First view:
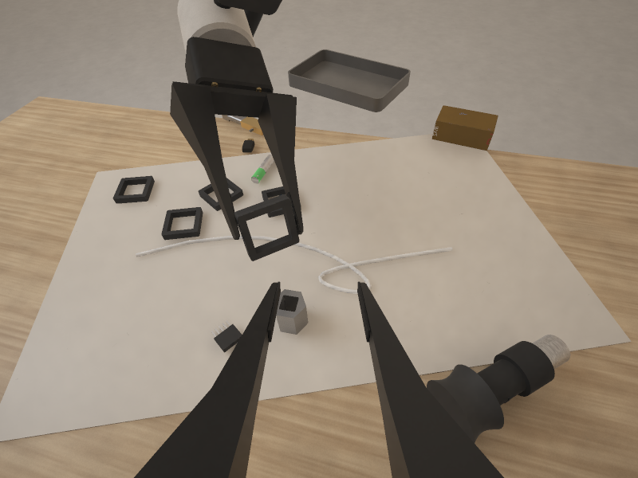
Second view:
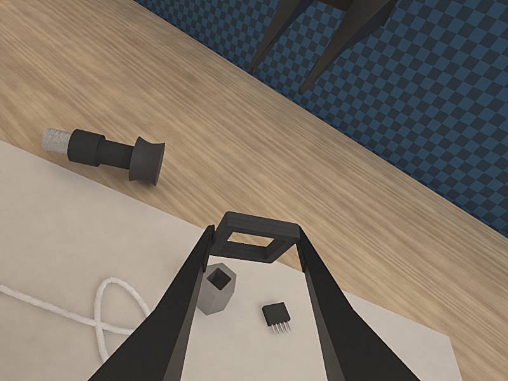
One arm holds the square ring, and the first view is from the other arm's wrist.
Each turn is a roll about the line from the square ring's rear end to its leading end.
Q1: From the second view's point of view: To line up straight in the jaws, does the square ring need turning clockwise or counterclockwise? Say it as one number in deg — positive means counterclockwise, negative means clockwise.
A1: +20
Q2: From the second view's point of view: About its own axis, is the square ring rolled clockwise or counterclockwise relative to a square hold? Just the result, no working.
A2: clockwise
